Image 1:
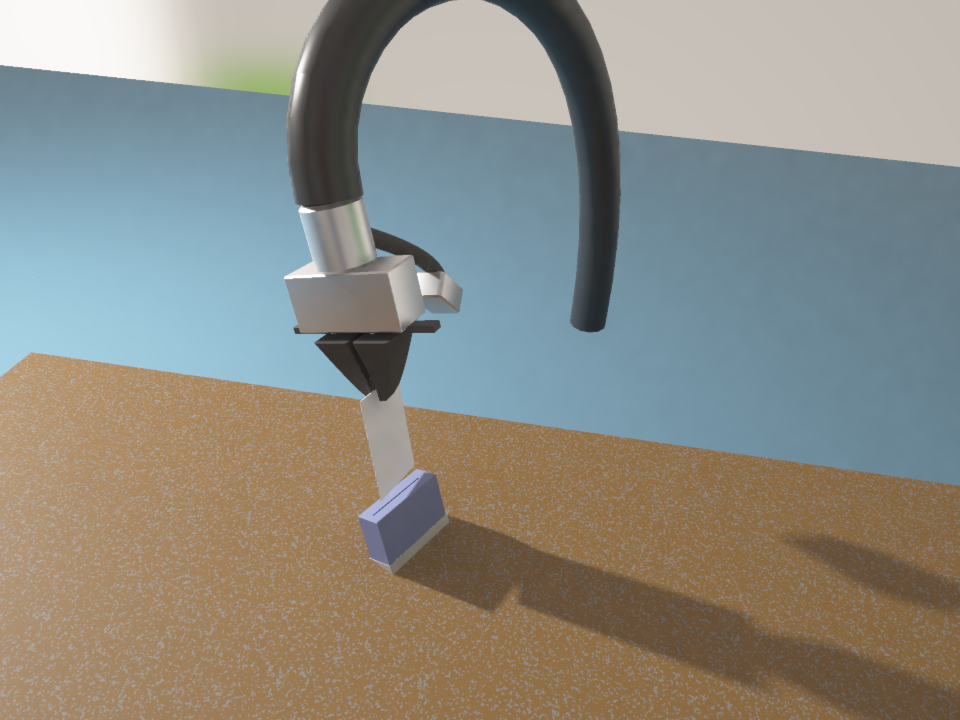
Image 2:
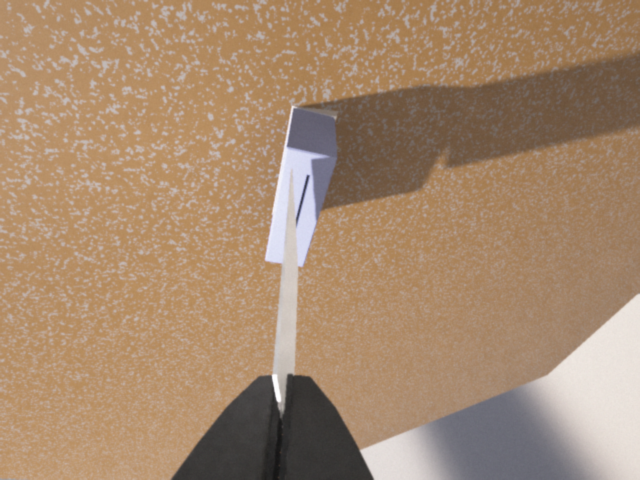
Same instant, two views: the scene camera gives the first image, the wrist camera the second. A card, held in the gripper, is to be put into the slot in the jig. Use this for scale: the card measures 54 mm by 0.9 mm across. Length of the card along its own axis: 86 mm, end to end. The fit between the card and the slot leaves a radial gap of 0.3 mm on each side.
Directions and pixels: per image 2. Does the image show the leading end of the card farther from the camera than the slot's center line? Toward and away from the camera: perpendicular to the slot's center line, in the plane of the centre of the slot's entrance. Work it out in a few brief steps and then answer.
Image 2: tip at (294, 221), slot at (296, 221)
Image 1: tip at (398, 482), slot at (396, 496)
Let g be the gap along the axis, d the offset away from image 2's camera, and s the offset to the right in image 2
s ≈ -0.9 mm
In image 2 it looks 0.1 mm out along the axis: 0.65 g + 0.76 d = 0.1
In image 1 it looks 10.0 mm out along the axis: 0.84 g - 0.38 d - 0.38 s = 10.0
Solving: g = 8.3 mm, d = -7.0 mm
Answer: no
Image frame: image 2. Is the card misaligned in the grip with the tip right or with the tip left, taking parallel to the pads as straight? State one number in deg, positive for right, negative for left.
-2
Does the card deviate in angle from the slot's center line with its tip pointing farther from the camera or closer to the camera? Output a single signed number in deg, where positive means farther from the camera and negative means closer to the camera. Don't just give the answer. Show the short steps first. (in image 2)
If it were straight, the card would be seen about 41° from end-on
It's seen about 38° from end-on
Its rear end leans 41 - 38 = 3° closer to the camera, so its tip points farther from the camera
Answer: 3
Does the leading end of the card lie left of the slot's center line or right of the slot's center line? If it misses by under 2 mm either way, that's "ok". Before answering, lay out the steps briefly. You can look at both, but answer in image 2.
Tip at (294, 221), slot at (296, 221)
Gap along the axis ≈ 8.3 mm
Pushed straight in, it lands at (295, 209)
Its miss has a component of 1.9 px left
Scale that way ≈ 2.07 px/mm
Offset = 1.9 / 2.07 = 0.9 mm
Answer: ok
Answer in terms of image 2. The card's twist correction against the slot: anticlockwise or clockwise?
The twist correction is clockwise.
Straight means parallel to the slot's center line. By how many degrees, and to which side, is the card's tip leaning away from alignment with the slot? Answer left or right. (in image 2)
2 degrees, left
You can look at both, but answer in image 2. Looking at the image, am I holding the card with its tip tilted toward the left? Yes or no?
Yes
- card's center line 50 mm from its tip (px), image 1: (387, 427)
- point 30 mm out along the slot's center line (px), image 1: (388, 464)
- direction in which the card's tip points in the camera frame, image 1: [0.13, 0.92, 0.36]
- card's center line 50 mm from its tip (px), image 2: (290, 310)
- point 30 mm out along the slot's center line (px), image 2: (292, 267)
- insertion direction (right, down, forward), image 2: [0.01, -0.68, 0.73]
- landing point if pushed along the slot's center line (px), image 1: (400, 490)
